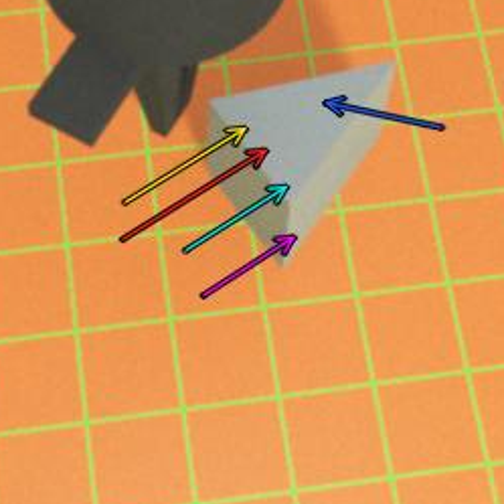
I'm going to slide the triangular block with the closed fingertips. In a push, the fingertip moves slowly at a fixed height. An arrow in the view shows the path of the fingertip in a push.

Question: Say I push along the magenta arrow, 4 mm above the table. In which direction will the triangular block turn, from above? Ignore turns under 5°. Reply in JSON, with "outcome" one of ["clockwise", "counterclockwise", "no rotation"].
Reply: {"outcome": "counterclockwise"}
